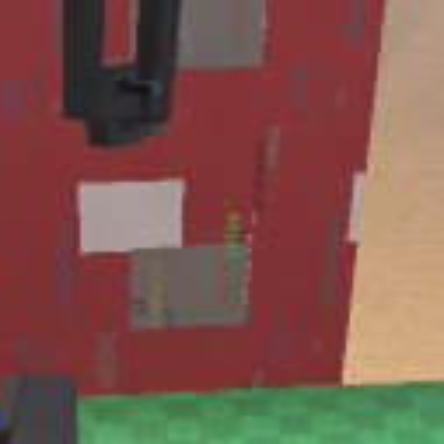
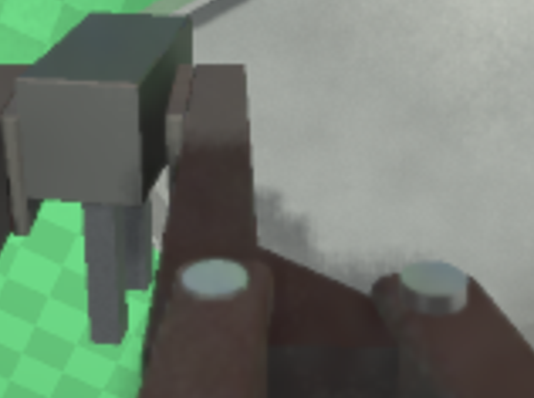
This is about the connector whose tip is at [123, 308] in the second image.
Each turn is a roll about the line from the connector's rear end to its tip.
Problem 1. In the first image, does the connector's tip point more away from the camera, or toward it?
Toward

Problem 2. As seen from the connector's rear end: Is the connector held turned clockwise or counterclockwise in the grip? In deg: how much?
Clockwise, 9 degrees

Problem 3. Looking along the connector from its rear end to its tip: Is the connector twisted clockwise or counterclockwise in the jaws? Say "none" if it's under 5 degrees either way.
Clockwise

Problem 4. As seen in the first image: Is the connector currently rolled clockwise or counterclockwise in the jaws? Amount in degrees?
Counterclockwise, 9 degrees
